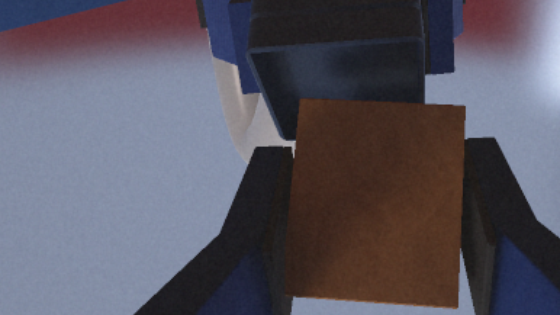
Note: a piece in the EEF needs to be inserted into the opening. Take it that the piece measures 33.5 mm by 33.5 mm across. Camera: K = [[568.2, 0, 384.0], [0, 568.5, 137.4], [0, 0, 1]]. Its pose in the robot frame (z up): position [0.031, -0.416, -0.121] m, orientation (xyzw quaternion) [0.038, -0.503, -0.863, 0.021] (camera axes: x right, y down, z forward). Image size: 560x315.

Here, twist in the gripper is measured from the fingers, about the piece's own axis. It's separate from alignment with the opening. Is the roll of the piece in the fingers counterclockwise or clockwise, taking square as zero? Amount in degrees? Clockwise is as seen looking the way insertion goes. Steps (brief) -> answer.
Across its leading end, its midline runs from [315, 117] to [460, 124]
Square in the fingers, that would run from [314, 116] to [459, 126]
So it's rolled about 4° counterclockwise
Answer: Counterclockwise, 4°
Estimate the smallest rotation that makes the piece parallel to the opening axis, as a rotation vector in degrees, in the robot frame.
[19, -2, -4]
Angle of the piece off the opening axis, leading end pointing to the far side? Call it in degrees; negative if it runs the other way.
-19
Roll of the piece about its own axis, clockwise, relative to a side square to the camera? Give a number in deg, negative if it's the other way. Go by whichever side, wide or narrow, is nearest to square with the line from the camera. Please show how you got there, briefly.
Across its leading end, its midline runs from [315, 117] to [460, 124]
Square to the camera, that would run from [314, 116] to [459, 126]
So it's rolled about 4° counterclockwise
Answer: -4
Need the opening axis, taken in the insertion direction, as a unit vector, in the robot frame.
[0.00, 0.87, -0.49]
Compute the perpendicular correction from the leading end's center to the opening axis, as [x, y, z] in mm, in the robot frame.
[9.7, 0.9, 1.6]
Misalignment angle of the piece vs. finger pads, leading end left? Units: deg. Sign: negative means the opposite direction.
-6
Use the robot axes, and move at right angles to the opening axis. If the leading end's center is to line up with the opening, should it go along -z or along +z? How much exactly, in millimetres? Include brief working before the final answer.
Move right ≈ -9.8 mm, along [-1.00, -0.03, -0.06]
Move to the far side ≈ 1.2 mm, along [-0.06, 0.49, 0.87]
z: -9.8 × -0.06 + 1.2 × 0.87 = 1.6 mm
Answer: +z, 1.6 mm
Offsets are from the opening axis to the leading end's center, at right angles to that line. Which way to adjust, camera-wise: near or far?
Far.
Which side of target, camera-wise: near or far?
Near.
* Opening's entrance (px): [344, 96]
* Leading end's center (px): [387, 121]
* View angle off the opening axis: 55°
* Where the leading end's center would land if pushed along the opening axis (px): [385, 92]
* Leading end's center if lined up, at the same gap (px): [344, 125]
